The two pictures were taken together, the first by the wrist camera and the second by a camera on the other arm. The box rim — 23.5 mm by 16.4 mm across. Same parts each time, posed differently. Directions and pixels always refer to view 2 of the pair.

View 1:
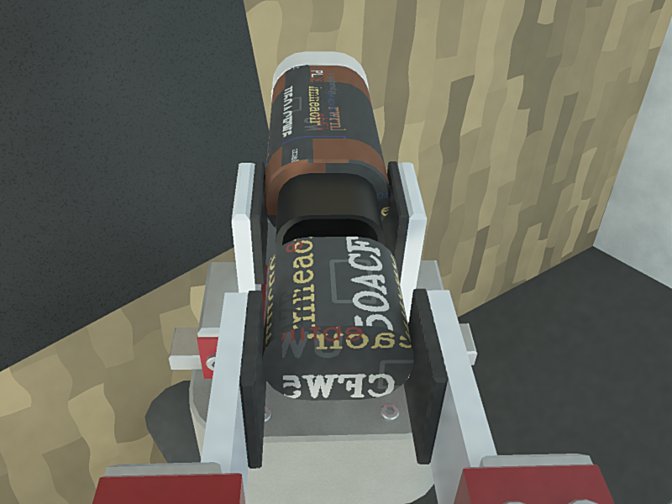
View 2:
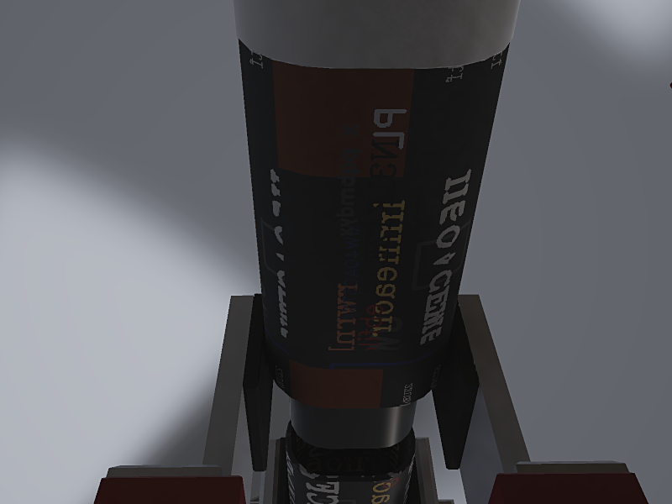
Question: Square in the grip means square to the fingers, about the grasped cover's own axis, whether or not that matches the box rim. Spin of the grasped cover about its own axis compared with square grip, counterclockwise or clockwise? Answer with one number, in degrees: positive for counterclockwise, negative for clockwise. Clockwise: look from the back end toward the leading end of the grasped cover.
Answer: 0
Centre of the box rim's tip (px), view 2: [351, 410]

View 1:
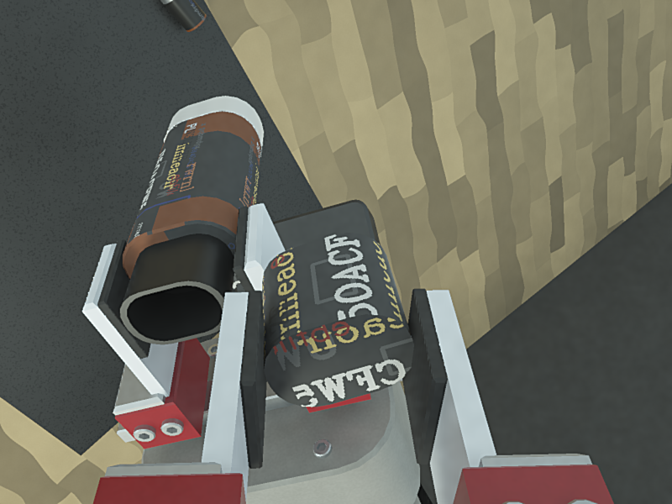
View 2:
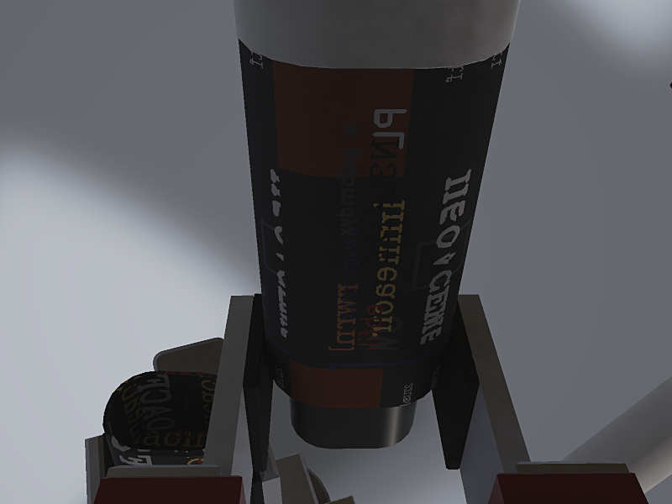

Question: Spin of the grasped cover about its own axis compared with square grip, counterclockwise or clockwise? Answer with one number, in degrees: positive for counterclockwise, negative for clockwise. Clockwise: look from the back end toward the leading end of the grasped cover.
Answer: 18
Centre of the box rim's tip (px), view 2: [351, 410]

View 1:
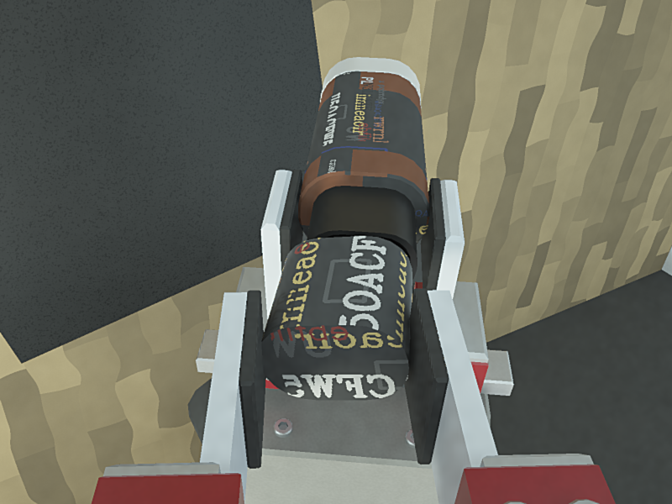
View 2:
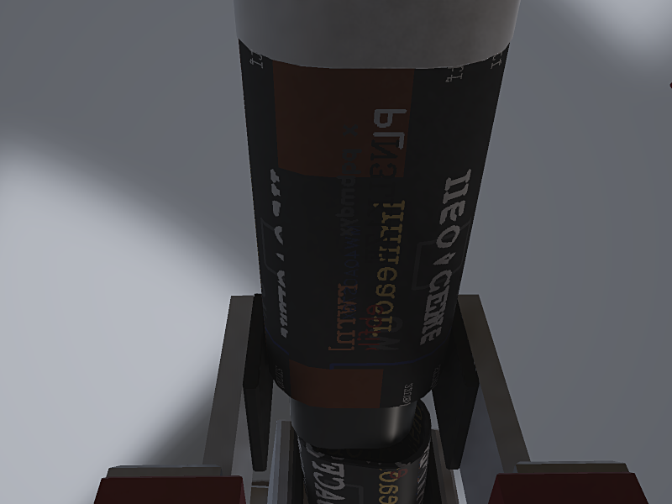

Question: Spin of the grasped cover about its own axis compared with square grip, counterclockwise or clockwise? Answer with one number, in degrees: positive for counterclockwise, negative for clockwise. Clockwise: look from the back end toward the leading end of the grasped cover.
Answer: 10
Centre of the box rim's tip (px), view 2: [351, 410]

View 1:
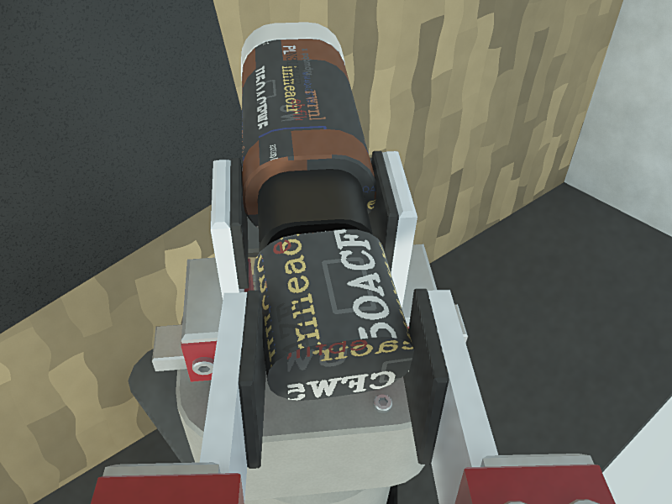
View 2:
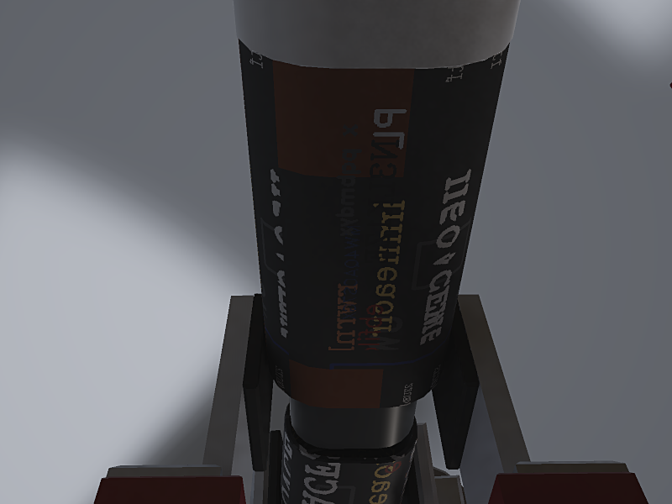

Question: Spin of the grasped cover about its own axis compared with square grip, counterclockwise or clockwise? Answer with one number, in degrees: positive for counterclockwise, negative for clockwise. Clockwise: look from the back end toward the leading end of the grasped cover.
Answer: -1
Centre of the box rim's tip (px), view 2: [351, 410]

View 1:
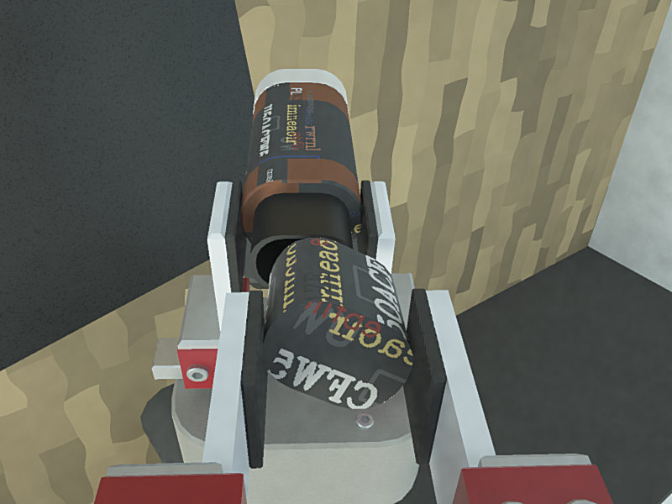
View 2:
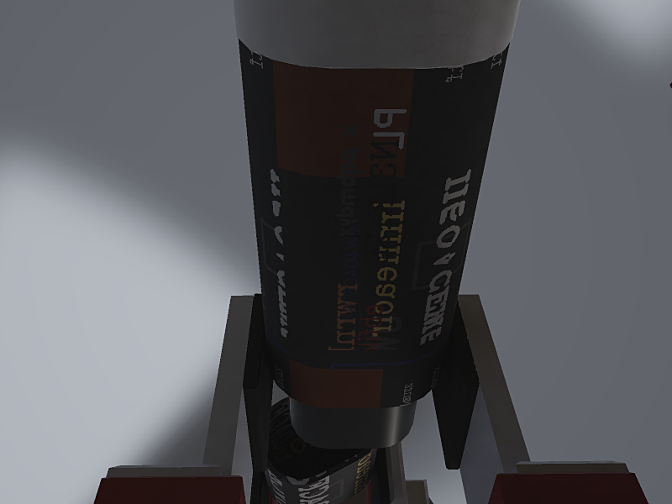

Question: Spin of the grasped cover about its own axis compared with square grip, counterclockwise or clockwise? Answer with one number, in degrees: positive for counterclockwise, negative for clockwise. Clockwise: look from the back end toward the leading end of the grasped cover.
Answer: -27
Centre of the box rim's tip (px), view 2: [351, 410]
